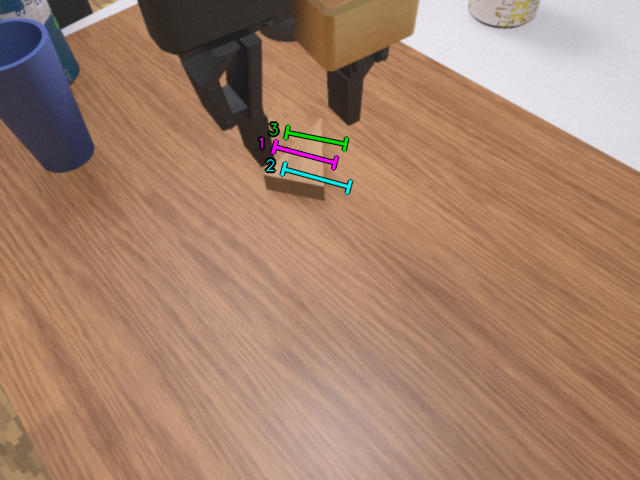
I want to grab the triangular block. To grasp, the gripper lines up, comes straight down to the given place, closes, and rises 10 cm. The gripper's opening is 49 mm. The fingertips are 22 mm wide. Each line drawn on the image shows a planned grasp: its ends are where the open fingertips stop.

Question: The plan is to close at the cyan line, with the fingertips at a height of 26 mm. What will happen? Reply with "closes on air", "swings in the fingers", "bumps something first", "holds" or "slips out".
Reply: closes on air
